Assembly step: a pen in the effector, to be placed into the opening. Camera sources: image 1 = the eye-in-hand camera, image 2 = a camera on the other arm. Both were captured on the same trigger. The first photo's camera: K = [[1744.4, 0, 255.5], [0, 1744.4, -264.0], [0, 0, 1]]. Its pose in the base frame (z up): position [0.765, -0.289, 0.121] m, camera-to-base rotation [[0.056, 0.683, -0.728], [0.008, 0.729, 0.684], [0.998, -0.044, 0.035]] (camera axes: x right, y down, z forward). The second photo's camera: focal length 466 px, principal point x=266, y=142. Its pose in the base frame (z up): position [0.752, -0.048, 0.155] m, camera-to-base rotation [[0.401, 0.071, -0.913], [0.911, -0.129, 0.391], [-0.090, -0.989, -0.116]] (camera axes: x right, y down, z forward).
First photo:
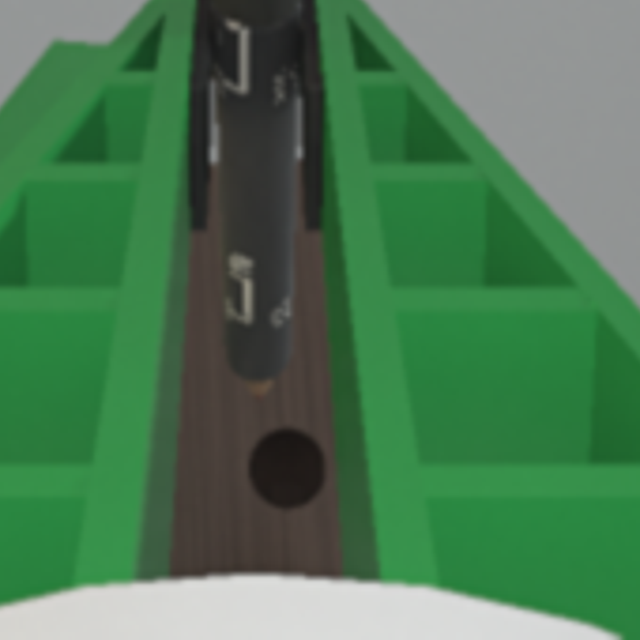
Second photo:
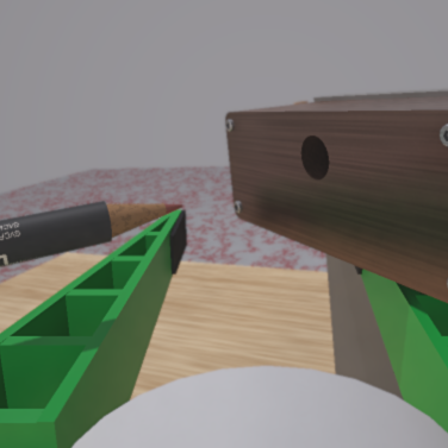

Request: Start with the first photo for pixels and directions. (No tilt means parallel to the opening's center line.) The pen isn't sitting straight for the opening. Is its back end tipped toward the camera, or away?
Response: Away
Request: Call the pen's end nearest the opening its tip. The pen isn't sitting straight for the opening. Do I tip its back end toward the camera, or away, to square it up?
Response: Toward
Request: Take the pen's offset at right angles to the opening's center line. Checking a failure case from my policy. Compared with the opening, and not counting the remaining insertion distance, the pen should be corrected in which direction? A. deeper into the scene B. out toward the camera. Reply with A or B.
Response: A
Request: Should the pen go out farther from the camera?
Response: Yes
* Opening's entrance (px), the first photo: x=287, y=468
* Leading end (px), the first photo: x=258, y=396
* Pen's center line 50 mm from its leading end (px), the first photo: x=257, y=258
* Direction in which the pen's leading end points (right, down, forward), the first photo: [0.00, 0.66, 0.75]
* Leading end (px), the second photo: x=182, y=205
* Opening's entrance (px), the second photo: x=314, y=157
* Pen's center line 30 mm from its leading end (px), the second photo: x=55, y=231
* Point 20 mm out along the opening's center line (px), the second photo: x=259, y=168
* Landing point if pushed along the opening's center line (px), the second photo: x=319, y=175
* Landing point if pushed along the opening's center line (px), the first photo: x=258, y=480
